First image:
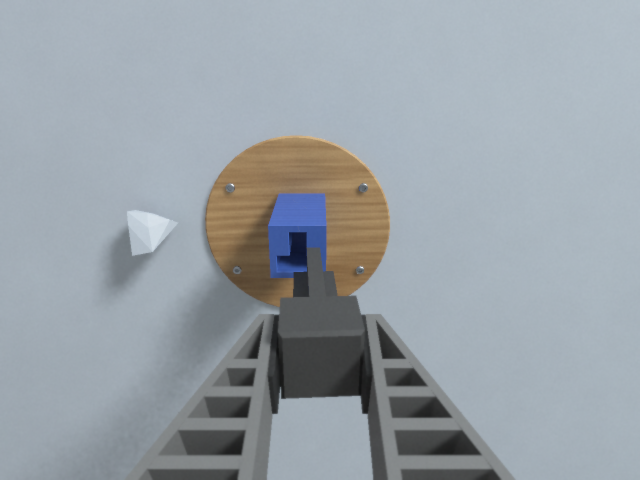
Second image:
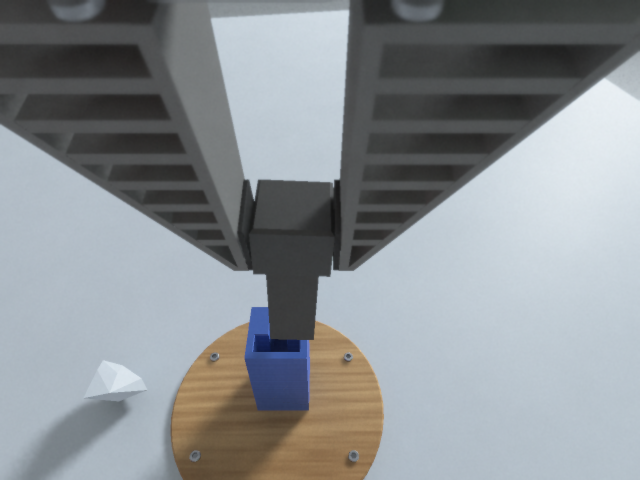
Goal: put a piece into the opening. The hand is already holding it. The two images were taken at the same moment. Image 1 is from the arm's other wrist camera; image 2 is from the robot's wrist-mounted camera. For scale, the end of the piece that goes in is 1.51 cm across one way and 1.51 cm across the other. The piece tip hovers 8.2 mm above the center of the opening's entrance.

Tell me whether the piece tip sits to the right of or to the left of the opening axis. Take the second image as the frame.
right

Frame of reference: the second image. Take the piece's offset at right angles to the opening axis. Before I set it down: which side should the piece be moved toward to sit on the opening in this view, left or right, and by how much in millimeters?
Left, 6 millimeters

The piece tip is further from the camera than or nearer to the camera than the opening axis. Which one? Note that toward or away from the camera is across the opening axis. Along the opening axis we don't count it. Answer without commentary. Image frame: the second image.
nearer

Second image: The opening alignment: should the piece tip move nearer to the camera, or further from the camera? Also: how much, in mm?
2 mm further

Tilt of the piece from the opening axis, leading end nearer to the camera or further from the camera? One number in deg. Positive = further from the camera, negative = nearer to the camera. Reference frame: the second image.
2

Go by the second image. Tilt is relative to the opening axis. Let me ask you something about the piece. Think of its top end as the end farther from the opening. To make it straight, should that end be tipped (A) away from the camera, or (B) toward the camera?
A

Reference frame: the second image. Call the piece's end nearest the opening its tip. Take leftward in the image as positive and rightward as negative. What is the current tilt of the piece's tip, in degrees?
3°

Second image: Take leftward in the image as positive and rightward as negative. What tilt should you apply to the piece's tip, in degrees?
-3°
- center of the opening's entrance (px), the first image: [297, 252]
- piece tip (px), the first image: [313, 264]
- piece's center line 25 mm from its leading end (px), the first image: [316, 299]
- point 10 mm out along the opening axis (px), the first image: [296, 263]
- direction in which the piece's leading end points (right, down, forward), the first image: [-0.05, -0.40, 0.92]
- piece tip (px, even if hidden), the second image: [293, 322]
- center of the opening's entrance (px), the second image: [277, 331]
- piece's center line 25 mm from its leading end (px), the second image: [293, 279]
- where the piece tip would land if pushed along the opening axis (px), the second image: [294, 334]
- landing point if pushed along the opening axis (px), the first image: [313, 255]

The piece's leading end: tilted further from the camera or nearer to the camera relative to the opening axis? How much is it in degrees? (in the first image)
1° nearer
